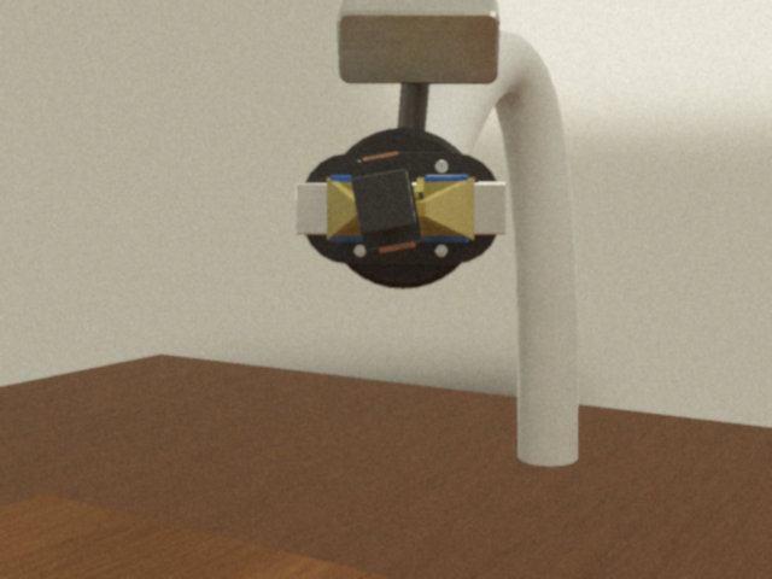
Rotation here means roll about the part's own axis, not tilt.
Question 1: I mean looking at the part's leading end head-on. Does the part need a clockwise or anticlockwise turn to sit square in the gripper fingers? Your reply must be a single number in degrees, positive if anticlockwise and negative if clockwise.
-10
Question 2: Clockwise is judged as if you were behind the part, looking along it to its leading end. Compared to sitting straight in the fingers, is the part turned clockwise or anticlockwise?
Clockwise
